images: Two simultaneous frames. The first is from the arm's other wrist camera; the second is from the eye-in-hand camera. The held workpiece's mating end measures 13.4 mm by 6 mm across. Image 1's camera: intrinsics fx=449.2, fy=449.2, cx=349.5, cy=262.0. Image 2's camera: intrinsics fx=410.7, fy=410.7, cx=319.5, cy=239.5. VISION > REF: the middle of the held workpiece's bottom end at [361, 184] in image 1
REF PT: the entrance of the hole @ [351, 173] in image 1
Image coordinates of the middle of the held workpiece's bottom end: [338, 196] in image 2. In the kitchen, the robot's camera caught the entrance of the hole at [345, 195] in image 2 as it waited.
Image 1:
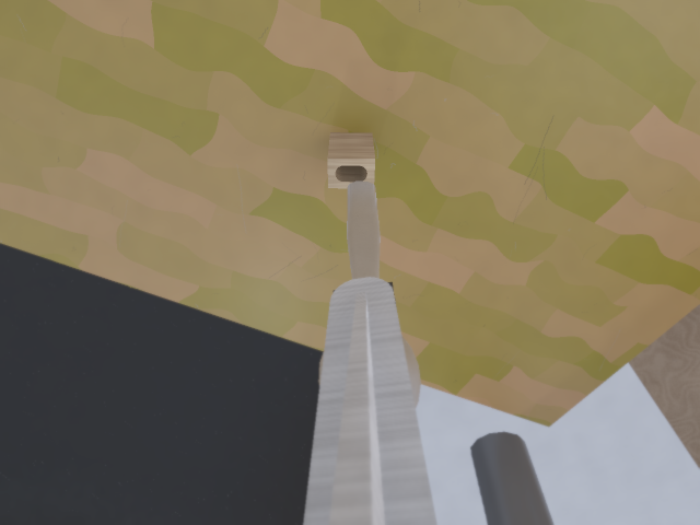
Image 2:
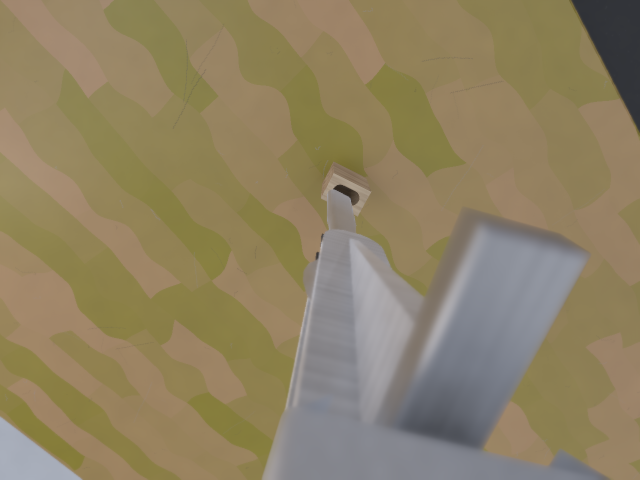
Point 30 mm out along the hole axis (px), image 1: [351, 201]
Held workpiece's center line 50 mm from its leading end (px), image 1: [363, 241]
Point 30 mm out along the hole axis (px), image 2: [347, 210]
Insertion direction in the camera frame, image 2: [0.03, -0.35, 0.94]
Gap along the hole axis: 12 mm
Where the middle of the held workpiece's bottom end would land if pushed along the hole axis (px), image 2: [338, 191]
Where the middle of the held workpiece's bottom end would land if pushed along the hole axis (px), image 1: [360, 174]

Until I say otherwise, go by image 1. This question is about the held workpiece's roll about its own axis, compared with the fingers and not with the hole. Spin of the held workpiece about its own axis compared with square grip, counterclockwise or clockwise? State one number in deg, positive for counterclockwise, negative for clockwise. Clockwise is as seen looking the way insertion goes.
-12

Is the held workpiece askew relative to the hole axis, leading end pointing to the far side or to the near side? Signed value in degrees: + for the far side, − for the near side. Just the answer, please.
-1

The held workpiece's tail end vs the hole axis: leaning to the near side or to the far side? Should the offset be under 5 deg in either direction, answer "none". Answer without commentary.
none

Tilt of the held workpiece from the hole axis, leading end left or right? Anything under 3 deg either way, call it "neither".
neither

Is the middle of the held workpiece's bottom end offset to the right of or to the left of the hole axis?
Right

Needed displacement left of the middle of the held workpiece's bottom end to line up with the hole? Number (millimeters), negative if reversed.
5
